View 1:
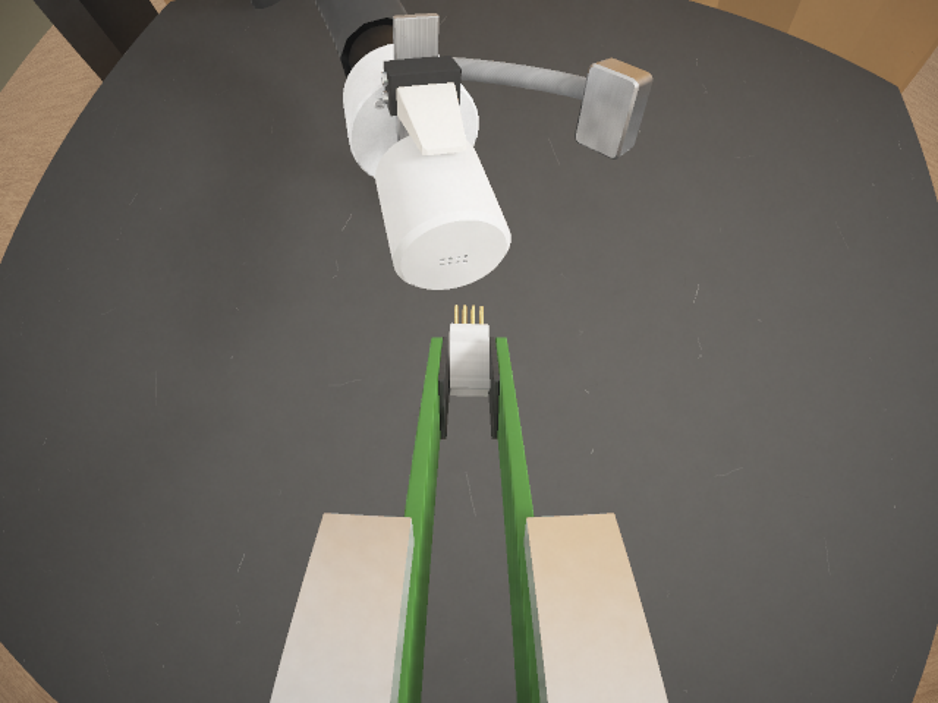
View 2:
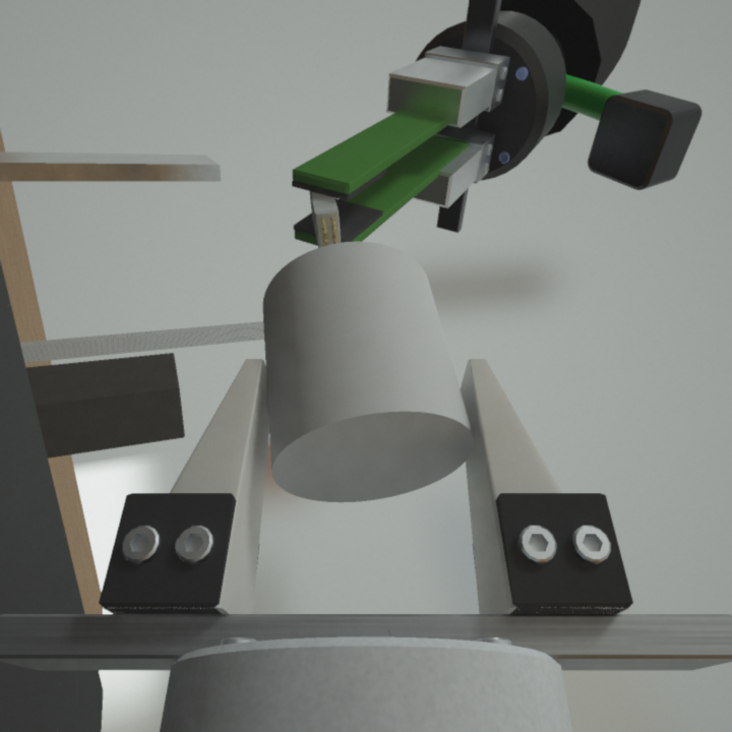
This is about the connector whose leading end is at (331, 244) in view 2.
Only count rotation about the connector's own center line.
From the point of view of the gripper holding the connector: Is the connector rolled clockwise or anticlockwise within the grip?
Clockwise

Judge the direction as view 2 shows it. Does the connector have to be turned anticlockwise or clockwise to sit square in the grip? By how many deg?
5° clockwise

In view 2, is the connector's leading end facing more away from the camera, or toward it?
Toward
